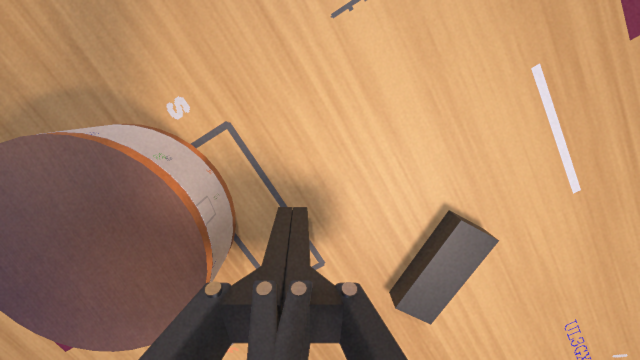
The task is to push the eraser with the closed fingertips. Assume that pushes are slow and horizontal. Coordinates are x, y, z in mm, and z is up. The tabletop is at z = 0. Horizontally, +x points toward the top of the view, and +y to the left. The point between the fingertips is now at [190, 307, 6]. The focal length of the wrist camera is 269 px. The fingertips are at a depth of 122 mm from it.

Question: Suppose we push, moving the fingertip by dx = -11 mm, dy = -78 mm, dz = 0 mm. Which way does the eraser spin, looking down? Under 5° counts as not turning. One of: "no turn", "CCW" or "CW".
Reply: CW

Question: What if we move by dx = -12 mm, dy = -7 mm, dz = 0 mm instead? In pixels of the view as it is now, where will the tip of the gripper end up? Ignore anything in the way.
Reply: [308, 250]

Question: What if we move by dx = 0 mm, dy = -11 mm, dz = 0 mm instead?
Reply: [318, 226]

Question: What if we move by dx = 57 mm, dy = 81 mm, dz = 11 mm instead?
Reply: [56, 95]
